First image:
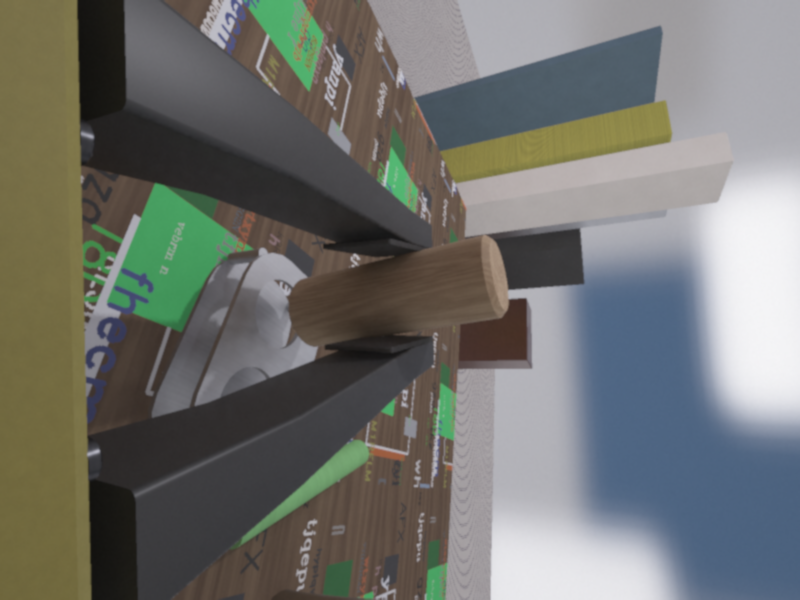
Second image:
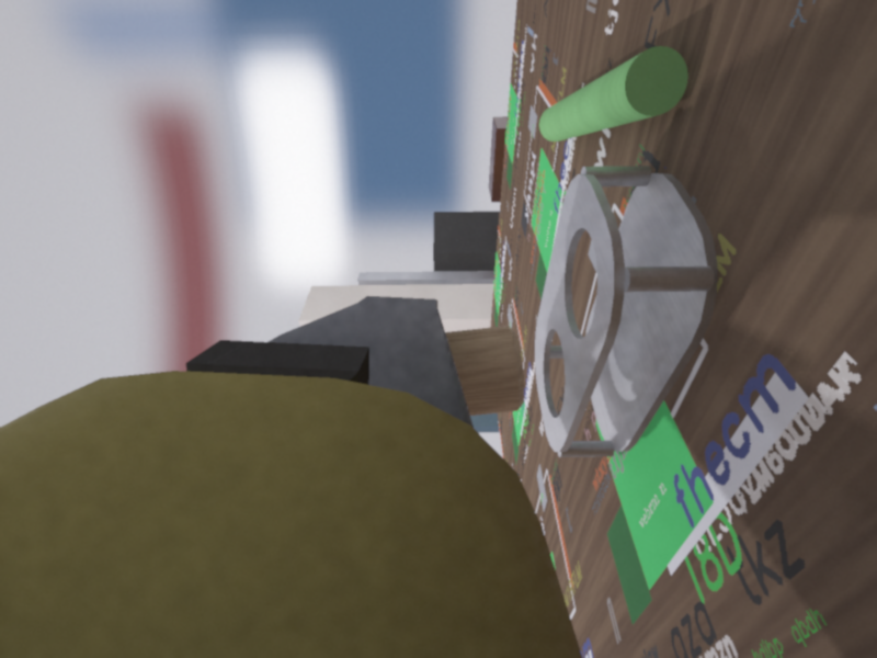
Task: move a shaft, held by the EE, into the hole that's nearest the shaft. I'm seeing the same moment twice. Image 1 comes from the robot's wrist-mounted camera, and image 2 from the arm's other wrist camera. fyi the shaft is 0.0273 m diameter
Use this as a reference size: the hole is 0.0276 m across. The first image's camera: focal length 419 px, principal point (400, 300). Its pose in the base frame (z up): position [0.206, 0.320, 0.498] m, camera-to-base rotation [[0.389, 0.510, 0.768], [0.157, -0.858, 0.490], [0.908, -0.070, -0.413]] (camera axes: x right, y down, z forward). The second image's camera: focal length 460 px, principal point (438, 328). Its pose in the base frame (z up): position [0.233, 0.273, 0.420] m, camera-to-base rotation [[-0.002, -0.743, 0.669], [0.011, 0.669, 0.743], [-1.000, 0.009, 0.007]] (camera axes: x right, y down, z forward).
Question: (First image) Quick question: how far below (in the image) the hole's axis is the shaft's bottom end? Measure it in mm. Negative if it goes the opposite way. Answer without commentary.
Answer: 0
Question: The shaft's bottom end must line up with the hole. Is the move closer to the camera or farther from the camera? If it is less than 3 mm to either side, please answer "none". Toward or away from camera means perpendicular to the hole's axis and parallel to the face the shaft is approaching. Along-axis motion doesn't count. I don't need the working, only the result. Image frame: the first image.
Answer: Closer
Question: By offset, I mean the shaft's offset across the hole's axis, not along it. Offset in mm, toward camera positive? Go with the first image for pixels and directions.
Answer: -4 mm
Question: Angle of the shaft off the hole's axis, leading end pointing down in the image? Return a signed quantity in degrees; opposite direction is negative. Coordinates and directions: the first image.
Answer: 6
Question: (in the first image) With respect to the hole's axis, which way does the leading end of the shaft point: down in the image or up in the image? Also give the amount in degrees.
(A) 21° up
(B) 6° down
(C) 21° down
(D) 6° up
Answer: B
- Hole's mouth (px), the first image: (280, 313)
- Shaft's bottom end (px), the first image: (308, 313)
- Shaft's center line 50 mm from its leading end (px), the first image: (424, 290)
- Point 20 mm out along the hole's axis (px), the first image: (322, 310)
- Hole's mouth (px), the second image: (553, 373)
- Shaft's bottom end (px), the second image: (518, 367)
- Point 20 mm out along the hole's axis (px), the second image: (488, 373)
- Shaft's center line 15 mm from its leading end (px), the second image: (471, 372)
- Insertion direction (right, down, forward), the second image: [1.00, -0.01, -0.01]
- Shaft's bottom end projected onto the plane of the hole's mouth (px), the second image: (550, 367)
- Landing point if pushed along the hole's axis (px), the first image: (287, 314)
